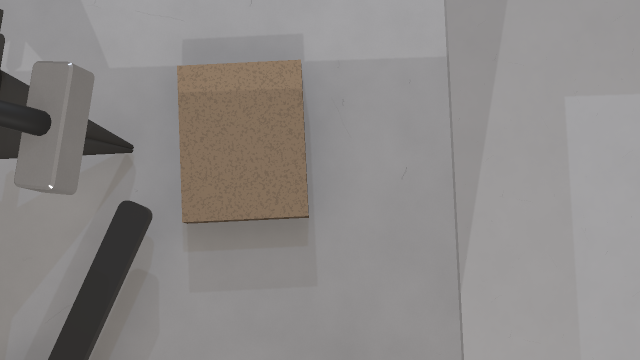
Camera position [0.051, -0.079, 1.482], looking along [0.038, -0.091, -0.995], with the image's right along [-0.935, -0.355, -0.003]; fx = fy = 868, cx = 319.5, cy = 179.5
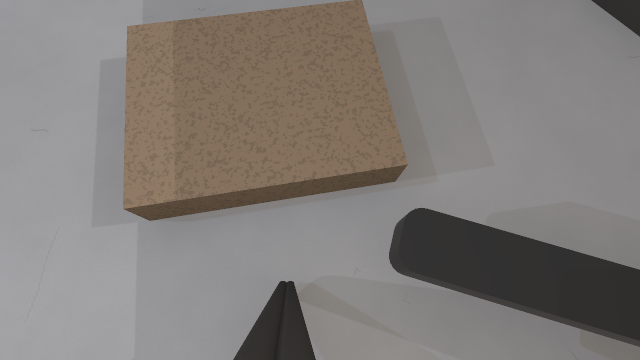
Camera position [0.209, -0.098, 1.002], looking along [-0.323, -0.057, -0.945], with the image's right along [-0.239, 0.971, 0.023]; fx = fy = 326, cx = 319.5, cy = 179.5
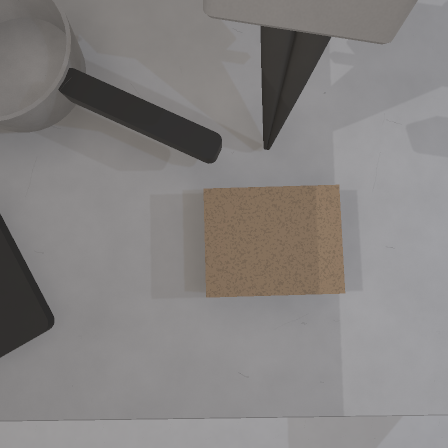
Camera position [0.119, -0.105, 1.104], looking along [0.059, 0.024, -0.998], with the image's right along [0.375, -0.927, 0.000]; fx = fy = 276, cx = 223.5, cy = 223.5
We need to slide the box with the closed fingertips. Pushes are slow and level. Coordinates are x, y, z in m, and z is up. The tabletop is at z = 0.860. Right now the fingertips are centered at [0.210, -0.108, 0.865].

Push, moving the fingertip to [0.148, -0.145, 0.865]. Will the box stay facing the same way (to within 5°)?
No.
